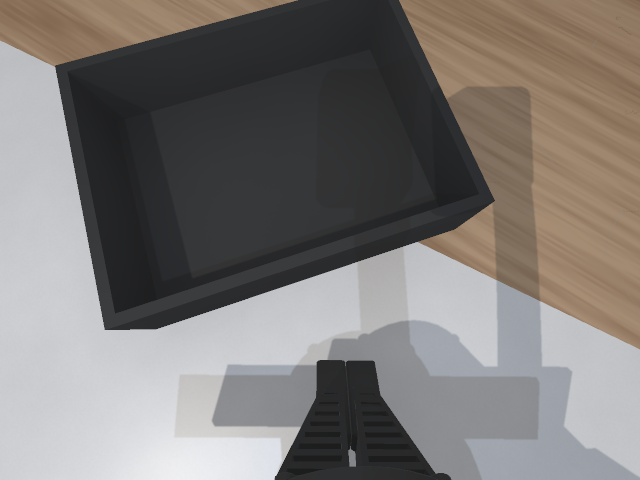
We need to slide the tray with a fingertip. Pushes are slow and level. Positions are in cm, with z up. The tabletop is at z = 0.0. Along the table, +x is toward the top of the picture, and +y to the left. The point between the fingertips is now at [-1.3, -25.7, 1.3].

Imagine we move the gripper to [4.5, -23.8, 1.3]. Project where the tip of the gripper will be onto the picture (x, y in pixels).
[298, 216]

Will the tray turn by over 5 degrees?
No.
